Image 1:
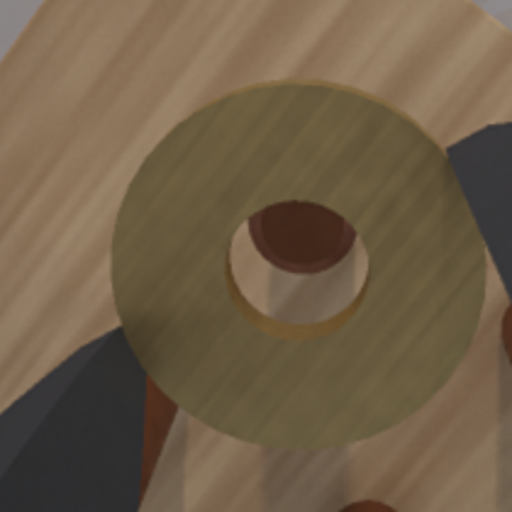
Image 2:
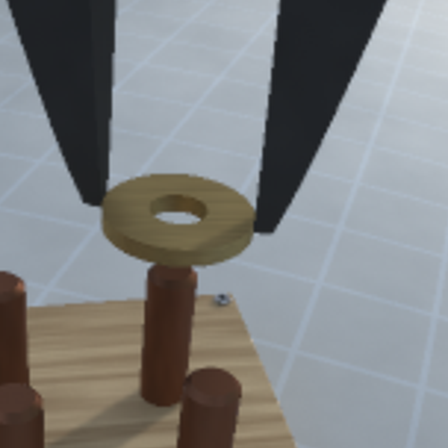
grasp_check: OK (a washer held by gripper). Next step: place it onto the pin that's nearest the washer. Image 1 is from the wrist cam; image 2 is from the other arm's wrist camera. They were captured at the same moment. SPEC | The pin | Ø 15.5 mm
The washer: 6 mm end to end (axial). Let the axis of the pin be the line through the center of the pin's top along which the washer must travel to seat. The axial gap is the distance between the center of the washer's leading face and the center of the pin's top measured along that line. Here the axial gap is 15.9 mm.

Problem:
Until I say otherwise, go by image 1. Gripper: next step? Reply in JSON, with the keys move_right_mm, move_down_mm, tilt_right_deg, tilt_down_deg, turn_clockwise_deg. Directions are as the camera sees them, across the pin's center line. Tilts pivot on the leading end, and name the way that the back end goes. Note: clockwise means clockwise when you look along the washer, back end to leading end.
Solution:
{"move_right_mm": -0.4, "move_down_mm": -0.2, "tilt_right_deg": 0, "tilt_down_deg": 0, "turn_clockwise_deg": 0}
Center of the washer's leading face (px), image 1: (299, 257)
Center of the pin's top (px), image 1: (302, 224)
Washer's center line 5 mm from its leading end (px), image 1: (297, 269)
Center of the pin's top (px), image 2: (172, 269)
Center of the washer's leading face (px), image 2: (177, 226)
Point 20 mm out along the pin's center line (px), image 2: (177, 213)
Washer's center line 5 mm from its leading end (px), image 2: (178, 211)
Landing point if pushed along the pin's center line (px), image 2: (173, 270)
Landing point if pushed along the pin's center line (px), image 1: (305, 225)
